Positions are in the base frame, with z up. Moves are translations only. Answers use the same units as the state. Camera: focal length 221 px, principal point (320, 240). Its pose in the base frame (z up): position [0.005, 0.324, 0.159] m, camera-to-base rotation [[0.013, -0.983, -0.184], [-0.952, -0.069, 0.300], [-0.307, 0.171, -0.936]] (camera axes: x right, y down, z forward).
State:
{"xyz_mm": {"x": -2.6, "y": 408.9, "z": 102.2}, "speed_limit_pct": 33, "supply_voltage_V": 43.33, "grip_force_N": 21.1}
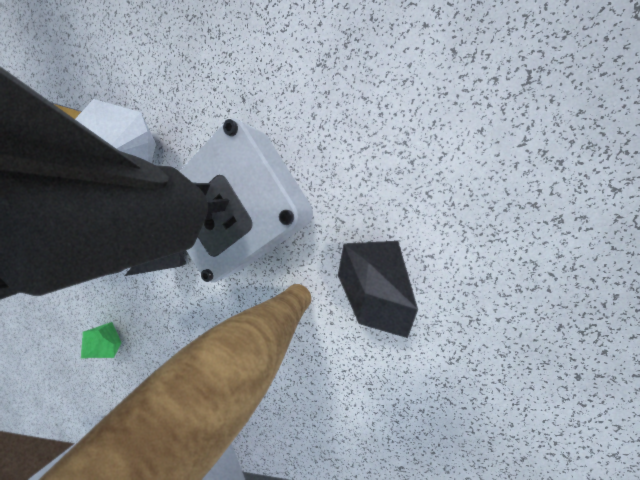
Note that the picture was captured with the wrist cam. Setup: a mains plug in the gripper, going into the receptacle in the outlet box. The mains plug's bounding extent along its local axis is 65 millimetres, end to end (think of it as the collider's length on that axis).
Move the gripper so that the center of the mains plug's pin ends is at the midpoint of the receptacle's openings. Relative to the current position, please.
{"x": -6.0, "y": -0.7, "z": -0.7}
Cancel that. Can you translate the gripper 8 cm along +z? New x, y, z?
{"x": -2.6, "y": 408.9, "z": 182.2}
